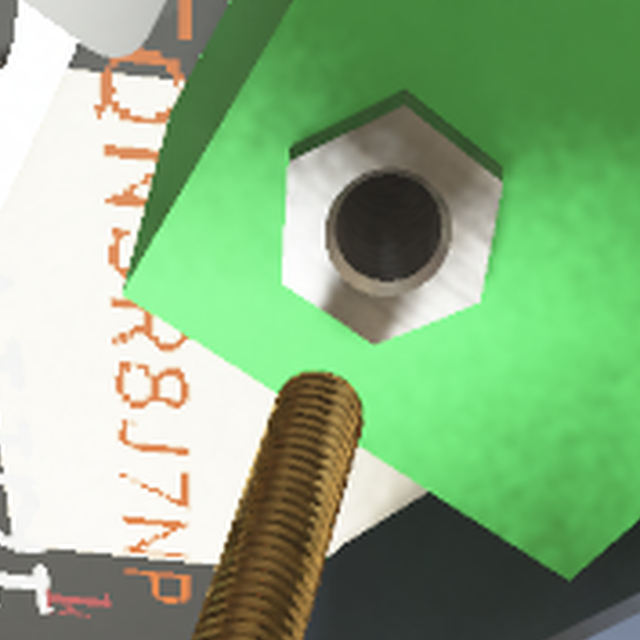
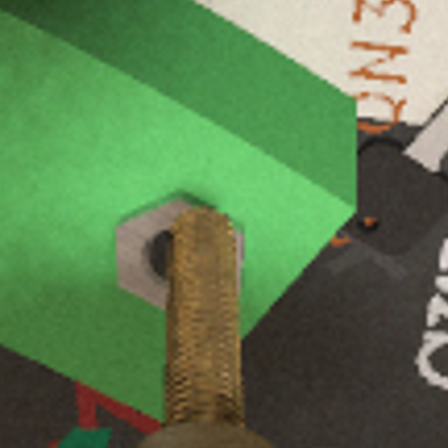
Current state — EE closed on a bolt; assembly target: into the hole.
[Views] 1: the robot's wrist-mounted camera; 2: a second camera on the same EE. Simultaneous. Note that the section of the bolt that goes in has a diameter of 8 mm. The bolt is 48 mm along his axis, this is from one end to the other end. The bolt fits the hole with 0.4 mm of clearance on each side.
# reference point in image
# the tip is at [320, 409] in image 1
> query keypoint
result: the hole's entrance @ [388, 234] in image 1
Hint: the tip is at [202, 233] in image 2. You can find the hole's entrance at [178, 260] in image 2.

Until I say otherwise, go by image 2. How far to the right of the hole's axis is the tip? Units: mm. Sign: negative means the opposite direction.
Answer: 2.1

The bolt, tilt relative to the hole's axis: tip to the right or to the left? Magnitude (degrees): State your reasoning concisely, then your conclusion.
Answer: Tip at [202, 233]
30 mm back along its center line: [203, 401]
If it were straight, that would be at [164, 400]
The difference has a component of 37.9 px to the right
At about 10.18 px/mm, that's 37.9 / 10.18 = 3.7 mm
Its rear end leans asin(3.7 / 30) = 7° that way, so its tip points to the left
Answer: Left, 7°

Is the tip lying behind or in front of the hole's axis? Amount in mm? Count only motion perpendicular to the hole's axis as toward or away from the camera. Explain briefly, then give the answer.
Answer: Image 2: tip at [202, 233], hole at [178, 260]
Image 1: tip at [320, 409], hole at [388, 234]
Let g be the gap along the axis, d the offset away from image 2's camera, and s the offset to the right in image 2
s ≈ 2.1 mm
In image 2 it looks -4.0 mm out along the axis: 0.58 g + 0.81 d - 0.01 s = -4.0
In image 1 it looks 13.3 mm out along the axis: 0.46 g - 0.86 d - 0.23 s = 13.3
Solving: g = 8.9 mm, d = -11.3 mm
Answer: In front, 11.3 mm

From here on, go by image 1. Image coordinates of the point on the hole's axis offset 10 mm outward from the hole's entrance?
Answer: [384, 301]

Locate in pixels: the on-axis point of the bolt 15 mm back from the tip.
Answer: [285, 520]

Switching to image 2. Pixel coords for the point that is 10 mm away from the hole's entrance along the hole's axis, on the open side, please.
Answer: [167, 305]

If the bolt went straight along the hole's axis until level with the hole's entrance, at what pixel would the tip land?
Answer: [211, 195]

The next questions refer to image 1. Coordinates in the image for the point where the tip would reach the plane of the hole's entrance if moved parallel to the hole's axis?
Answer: [326, 349]

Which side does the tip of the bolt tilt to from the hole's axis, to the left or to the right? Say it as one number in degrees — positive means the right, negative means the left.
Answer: 7

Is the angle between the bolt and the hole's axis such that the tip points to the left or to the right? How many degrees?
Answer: Right, 7°

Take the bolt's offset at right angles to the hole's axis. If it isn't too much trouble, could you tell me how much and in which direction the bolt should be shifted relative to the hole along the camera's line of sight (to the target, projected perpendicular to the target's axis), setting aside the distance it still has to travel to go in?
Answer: 10.6 mm toward the camera

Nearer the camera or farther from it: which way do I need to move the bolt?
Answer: Nearer the camera.

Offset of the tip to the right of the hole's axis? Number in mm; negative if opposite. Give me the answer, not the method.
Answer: -4.5

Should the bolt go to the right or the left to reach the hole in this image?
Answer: The right
